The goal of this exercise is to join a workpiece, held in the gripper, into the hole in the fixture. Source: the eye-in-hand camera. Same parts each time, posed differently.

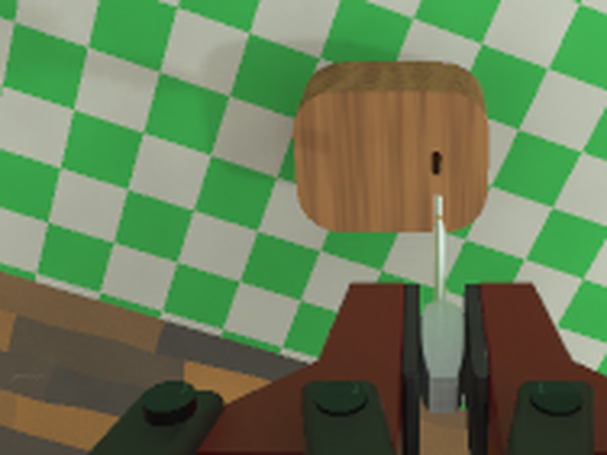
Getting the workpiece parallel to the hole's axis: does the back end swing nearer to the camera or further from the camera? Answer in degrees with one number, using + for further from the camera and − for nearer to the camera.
0
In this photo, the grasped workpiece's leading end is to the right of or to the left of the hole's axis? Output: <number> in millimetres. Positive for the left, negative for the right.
0.0
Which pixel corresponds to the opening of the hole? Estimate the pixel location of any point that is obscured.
(436, 164)
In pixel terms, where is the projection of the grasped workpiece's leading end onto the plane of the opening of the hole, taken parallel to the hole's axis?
(436, 164)
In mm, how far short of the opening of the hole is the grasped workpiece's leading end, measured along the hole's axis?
13.5 mm

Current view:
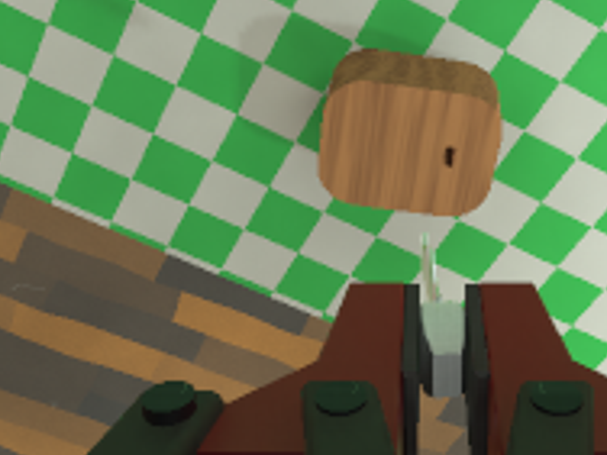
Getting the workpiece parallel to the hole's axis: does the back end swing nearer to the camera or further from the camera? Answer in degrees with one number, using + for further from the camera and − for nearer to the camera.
+18
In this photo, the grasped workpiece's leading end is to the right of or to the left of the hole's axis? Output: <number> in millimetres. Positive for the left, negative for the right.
+4.2
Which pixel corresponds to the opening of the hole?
(449, 157)
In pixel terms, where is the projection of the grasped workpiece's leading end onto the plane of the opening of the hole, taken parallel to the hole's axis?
(426, 152)
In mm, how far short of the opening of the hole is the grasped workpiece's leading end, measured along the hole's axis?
26.5 mm

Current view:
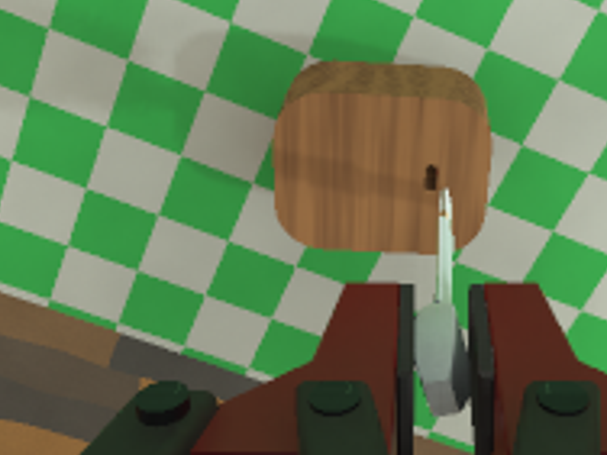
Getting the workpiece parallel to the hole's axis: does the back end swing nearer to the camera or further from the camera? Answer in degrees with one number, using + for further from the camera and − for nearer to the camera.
-2
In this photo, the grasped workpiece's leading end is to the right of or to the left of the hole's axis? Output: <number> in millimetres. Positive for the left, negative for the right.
-2.2
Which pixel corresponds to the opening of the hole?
(431, 179)
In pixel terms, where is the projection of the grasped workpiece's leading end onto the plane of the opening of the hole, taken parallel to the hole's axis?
(446, 198)
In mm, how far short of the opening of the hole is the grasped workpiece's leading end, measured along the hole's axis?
0.2 mm

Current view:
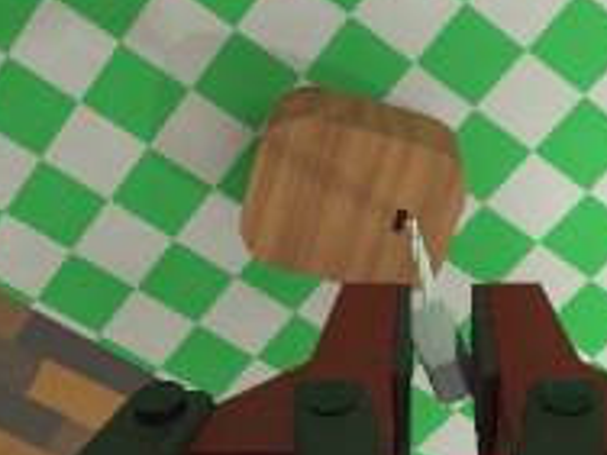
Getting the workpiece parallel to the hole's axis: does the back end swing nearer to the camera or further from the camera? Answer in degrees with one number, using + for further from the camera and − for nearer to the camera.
+7
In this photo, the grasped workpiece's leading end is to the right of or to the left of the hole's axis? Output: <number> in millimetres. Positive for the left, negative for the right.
-2.2
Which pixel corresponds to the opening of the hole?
(399, 221)
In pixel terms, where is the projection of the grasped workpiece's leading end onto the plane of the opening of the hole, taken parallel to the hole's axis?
(414, 227)
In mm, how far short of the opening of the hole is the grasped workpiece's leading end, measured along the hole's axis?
0.8 mm

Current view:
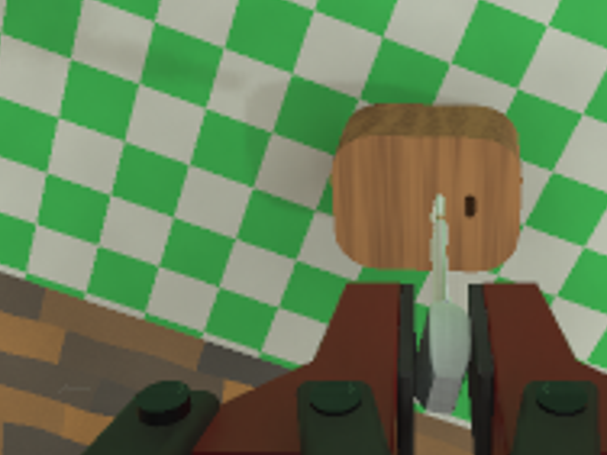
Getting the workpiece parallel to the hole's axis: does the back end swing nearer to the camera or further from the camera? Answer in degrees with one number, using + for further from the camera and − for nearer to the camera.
+1
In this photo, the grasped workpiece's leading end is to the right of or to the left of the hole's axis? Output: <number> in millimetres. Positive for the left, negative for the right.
+5.2
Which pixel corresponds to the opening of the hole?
(469, 206)
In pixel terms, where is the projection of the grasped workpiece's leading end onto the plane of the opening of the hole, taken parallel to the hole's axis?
(441, 162)
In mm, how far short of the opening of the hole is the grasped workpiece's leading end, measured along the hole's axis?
13.7 mm

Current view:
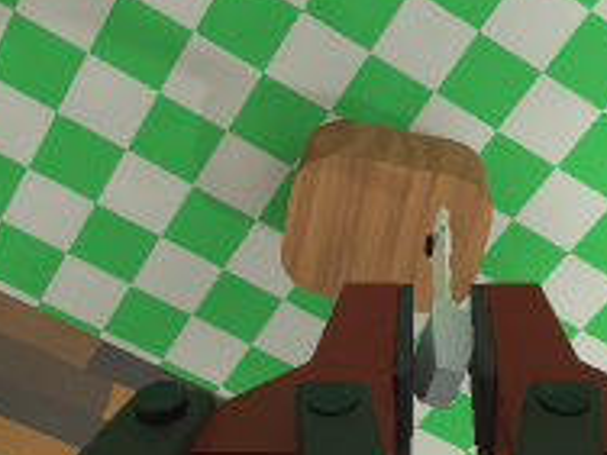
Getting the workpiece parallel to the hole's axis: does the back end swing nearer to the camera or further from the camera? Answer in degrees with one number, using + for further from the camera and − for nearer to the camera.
+5
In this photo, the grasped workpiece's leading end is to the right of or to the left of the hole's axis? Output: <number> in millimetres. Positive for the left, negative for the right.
-1.7
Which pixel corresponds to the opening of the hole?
(430, 245)
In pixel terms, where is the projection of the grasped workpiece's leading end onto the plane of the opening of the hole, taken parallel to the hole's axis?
(440, 204)
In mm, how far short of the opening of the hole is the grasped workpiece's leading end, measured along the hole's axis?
4.3 mm
